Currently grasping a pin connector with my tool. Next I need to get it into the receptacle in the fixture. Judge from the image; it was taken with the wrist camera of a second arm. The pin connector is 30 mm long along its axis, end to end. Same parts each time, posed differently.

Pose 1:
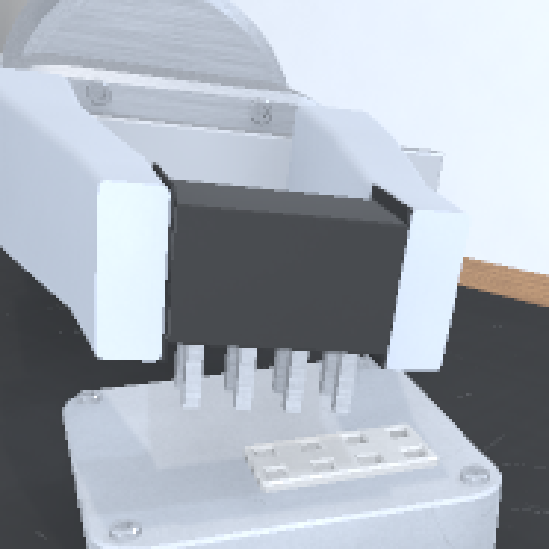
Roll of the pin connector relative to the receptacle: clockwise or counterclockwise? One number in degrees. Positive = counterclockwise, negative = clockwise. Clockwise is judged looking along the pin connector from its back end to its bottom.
-2
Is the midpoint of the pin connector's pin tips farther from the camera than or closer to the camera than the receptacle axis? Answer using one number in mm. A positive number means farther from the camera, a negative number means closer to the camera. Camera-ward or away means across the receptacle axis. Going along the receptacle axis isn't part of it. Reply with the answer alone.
-3.2
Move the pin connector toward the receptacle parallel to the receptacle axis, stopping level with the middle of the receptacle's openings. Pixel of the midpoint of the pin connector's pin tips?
[264, 461]

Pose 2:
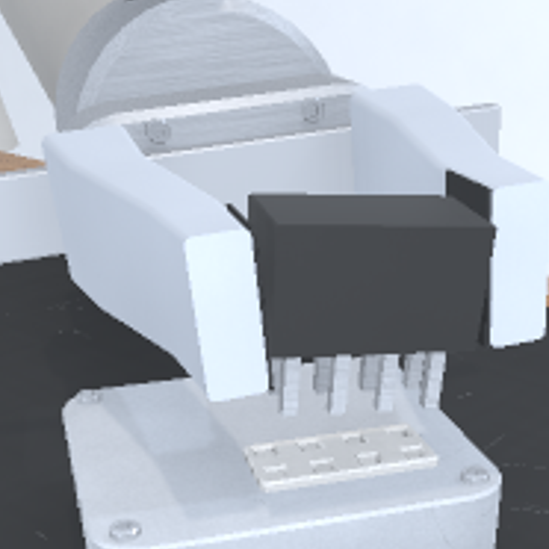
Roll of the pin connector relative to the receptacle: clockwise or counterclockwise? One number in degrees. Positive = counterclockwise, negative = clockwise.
0
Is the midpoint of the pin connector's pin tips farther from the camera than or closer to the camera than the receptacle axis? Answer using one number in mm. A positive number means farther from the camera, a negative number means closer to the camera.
0.7
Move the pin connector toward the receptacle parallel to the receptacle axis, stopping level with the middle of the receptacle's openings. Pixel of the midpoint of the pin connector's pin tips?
[351, 449]

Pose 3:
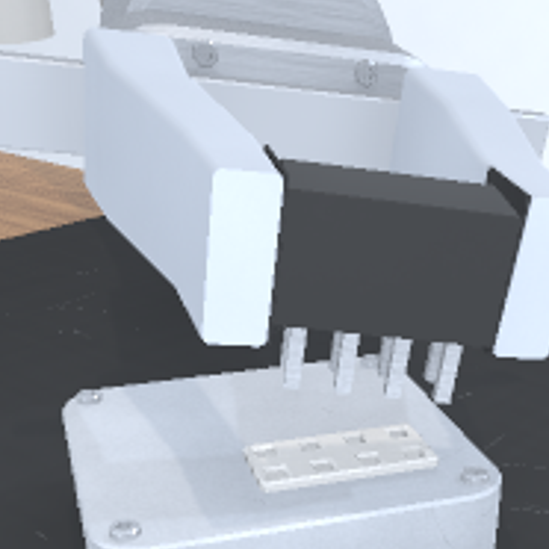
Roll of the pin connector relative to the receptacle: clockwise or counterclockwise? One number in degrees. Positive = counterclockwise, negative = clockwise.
-12
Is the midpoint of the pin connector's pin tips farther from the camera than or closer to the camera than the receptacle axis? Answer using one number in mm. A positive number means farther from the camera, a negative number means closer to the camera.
-1.4
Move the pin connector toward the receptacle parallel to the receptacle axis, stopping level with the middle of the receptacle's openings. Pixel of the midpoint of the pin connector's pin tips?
[362, 455]

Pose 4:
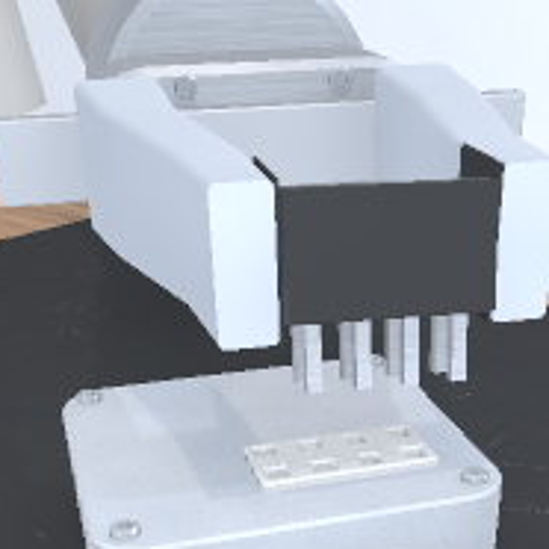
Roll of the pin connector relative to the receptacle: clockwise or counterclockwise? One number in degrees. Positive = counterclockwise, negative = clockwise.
-2
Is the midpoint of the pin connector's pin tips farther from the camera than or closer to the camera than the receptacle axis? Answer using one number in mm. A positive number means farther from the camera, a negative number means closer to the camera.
2.6
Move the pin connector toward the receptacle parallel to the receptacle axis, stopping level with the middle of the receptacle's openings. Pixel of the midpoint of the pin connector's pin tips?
[377, 444]

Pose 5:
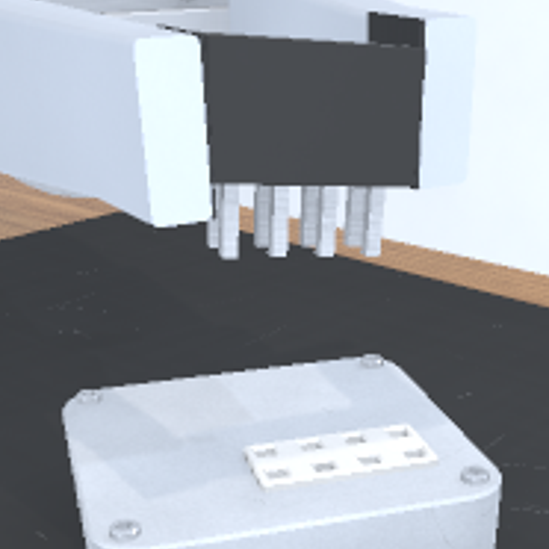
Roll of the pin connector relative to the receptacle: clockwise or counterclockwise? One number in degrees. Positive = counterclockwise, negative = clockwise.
3
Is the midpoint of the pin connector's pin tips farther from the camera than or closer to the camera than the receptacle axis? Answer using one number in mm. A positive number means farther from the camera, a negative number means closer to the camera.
13.6
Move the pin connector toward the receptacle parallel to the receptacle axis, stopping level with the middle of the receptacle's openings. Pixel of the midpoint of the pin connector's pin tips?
[297, 418]

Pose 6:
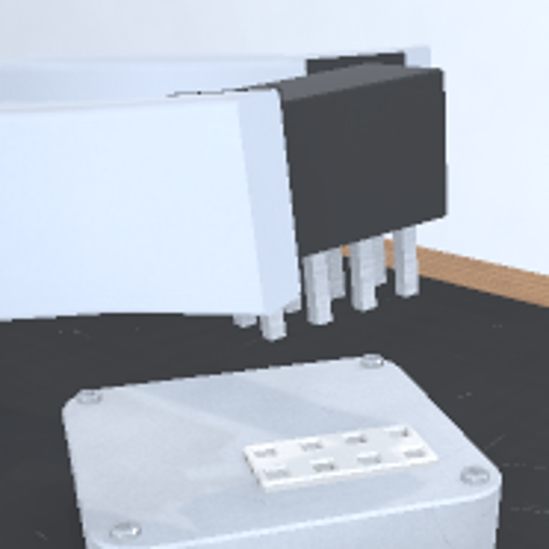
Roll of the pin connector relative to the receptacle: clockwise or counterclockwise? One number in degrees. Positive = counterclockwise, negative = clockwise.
18
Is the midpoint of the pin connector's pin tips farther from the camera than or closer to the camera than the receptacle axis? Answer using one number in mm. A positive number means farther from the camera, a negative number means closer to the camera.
-4.9
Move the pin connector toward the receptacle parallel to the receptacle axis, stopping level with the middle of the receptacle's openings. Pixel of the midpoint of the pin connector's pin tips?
[329, 464]

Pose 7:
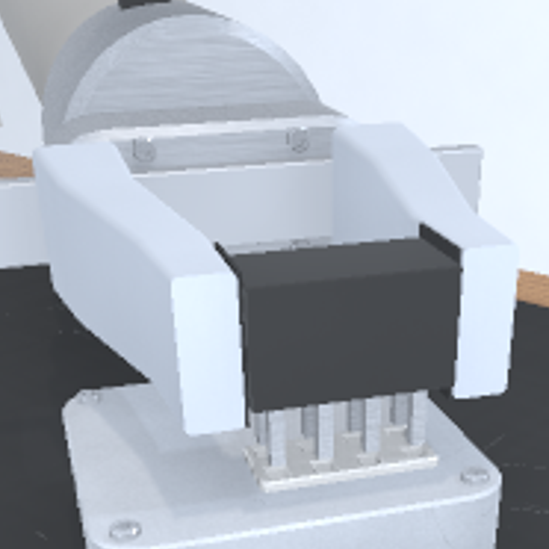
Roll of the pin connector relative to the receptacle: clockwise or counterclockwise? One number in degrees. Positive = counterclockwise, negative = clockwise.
0
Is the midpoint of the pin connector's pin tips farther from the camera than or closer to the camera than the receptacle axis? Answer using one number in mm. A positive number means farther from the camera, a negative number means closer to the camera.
0.0
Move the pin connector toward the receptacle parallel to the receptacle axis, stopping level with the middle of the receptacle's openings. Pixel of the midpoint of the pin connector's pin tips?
[339, 451]

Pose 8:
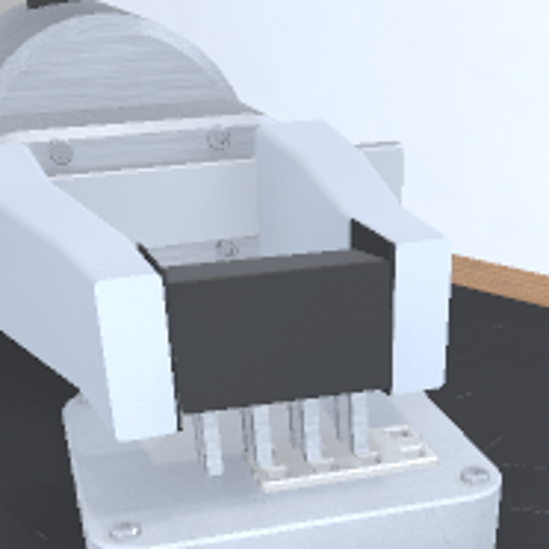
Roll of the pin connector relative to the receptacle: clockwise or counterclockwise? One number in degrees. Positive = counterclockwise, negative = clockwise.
-1
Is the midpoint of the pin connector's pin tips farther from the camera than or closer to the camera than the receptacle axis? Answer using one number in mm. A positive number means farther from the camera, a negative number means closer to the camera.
-4.6
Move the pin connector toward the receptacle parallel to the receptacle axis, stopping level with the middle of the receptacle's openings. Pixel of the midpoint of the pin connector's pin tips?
[282, 464]
